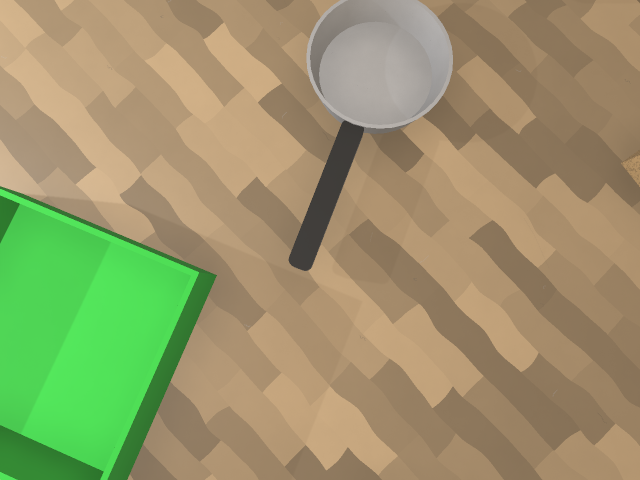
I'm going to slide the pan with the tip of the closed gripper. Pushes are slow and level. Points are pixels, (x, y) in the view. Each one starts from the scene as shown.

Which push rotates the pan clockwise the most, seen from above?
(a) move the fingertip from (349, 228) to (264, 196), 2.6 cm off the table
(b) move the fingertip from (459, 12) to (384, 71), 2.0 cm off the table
(a)

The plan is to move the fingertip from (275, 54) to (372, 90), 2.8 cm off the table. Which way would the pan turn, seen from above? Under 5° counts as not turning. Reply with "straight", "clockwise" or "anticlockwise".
anticlockwise

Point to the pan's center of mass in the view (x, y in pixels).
(372, 82)
